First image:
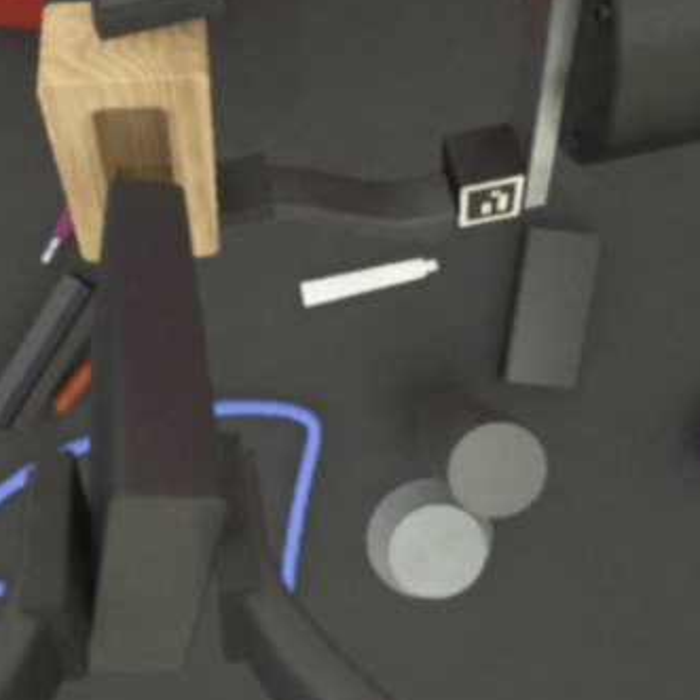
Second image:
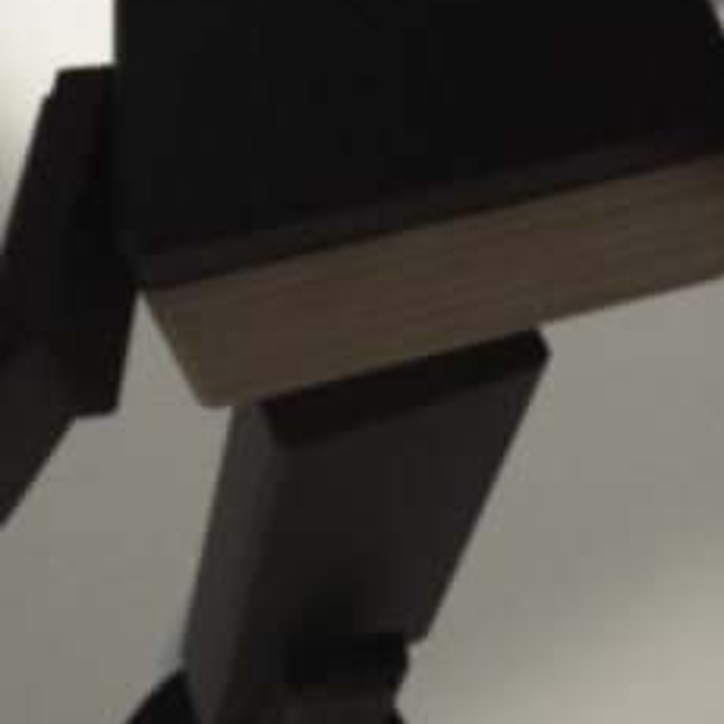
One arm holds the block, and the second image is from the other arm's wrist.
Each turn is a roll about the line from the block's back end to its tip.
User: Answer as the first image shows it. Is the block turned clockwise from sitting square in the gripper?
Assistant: Yes

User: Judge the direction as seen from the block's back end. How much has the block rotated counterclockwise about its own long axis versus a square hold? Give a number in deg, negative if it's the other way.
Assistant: -14

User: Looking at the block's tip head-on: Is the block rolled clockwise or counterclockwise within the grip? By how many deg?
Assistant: 14 degrees counterclockwise
